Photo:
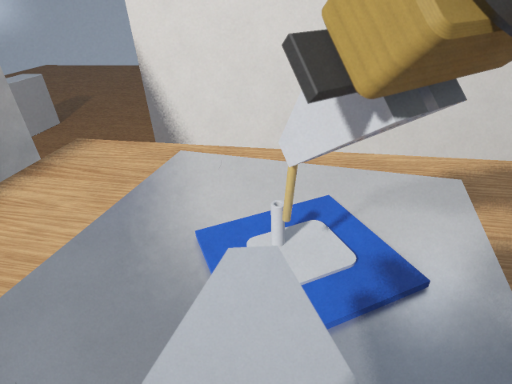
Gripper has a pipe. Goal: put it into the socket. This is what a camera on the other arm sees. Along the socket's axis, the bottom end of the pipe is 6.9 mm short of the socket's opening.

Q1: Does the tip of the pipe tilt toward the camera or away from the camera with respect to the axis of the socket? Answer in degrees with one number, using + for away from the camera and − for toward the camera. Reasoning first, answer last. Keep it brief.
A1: If it were straight, the pipe would be seen about 54° from end-on
It's seen about 48° from end-on
Its rear end leans 54 - 48 = 6° toward the camera, so its tip points away from the camera
So: 6

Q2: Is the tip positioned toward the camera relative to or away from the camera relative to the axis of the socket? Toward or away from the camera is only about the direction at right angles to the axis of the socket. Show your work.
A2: Tip at [286, 219], socket at [278, 203]
Gap along the axis ≈ 6.9 mm
Pushed straight in, it lands at [286, 226]
Its miss has a component of 22.7 px toward the camera
Scale that way ≈ 0.72 px/mm
Offset = 22.7 / 0.72 = 31.5 mm
So: Toward
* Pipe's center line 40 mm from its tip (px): [291, 175]
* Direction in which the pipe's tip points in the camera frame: [-0.03, 0.78, 0.62]
